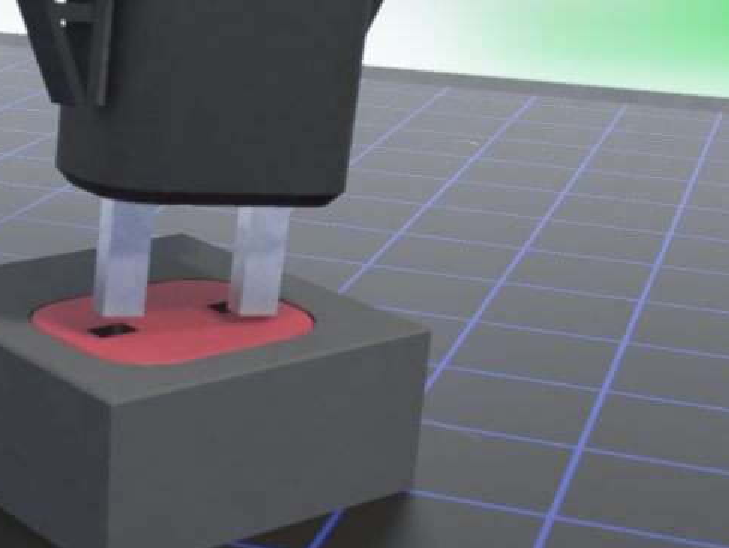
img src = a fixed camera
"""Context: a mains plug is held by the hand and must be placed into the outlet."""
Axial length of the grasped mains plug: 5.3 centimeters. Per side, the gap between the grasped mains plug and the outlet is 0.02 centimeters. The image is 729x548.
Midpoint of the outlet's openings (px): (172, 318)
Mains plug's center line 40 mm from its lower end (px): (216, 31)
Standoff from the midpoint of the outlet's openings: 2.0 mm
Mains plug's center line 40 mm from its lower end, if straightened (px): (198, 32)
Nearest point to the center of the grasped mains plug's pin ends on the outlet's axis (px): (173, 305)
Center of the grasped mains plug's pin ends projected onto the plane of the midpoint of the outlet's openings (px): (185, 329)

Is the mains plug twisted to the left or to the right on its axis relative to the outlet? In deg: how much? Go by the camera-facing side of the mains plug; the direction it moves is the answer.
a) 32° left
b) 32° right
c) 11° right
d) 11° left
d

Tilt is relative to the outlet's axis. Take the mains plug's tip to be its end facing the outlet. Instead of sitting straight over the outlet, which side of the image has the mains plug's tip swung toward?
Left

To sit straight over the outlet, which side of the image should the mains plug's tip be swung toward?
Right

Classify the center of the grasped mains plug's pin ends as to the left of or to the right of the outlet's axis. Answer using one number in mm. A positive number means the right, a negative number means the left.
1.9

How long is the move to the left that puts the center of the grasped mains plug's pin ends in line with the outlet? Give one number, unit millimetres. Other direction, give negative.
1.9

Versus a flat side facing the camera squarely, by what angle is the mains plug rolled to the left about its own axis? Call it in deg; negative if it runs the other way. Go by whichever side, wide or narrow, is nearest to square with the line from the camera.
-28

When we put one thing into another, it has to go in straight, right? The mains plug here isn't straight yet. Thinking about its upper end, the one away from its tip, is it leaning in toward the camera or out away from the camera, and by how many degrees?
Out away from the camera, 6 degrees.

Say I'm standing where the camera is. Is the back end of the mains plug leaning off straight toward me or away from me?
Away

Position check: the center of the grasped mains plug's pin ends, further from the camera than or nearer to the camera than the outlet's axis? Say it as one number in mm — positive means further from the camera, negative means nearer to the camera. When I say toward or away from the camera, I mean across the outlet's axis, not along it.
-4.8

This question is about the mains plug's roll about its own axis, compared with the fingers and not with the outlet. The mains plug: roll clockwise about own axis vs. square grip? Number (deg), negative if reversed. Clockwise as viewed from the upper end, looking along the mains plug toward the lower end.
19
